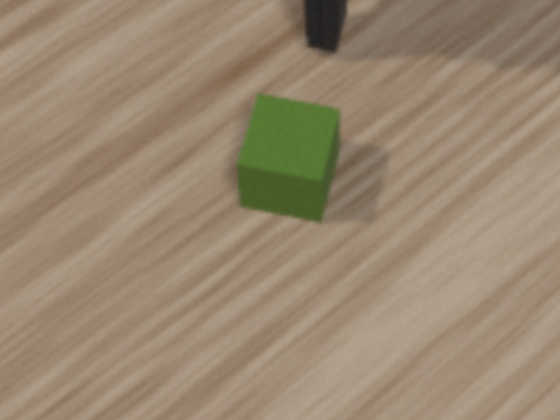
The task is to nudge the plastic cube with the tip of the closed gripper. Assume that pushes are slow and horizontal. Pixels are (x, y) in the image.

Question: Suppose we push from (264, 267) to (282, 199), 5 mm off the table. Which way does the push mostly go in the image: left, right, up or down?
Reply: up

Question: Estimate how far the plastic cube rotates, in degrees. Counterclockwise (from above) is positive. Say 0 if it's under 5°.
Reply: 0
